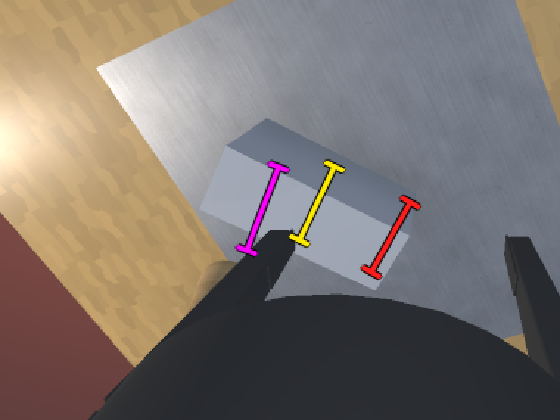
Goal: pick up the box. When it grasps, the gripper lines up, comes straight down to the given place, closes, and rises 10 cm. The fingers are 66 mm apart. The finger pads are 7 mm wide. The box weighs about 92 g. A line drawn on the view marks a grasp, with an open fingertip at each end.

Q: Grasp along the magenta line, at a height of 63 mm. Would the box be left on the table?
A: Yes
